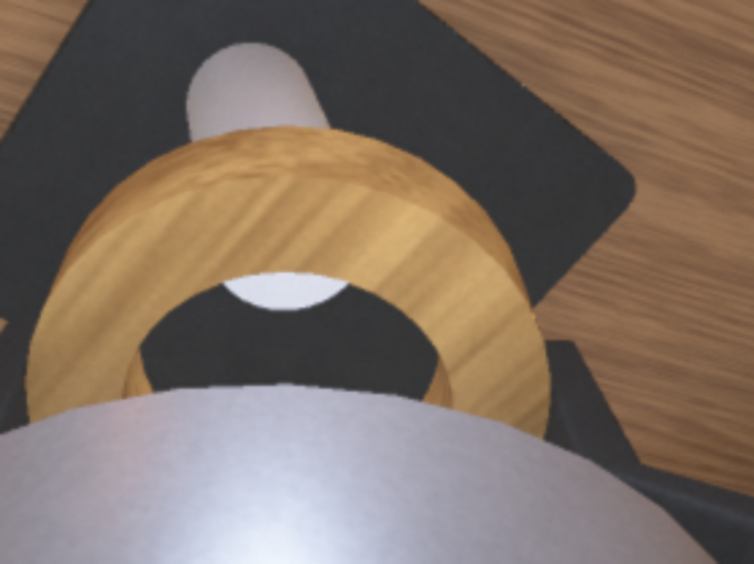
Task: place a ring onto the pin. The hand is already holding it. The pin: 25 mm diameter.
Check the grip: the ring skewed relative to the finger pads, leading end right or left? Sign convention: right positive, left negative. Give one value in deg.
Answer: 0
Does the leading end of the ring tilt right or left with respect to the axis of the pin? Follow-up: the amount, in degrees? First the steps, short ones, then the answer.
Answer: Leading end at [289, 350]
10 mm back along its center line: [287, 403]
If it were straight, that would be at [302, 402]
The difference has a component of 14.5 px left
At about 9.67 px/mm, that's 14.5 / 9.67 = 1.5 mm
Its tail end leans asin(1.5 / 10) = 9° that way, so its leading end points right
Answer: Right, 9 deg
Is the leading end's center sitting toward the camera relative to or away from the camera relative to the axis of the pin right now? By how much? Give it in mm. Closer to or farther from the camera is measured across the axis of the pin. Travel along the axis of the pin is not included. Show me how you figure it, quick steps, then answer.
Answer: Leading end at [289, 350], pin at [290, 238]
Gap along the axis ≈ 43.1 mm
Pushed straight on, it lands at [249, 192]
Its miss has a component of 55.4 px toward the camera
Scale that way ≈ 6.07 px/mm
Offset = 55.4 / 6.07 = 9.1 mm
Answer: Toward, 9.1 mm
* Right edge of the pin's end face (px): [369, 215]
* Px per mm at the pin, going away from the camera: 5.9
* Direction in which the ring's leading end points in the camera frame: [0.02, -0.55, 0.83]
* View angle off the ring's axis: 33 deg
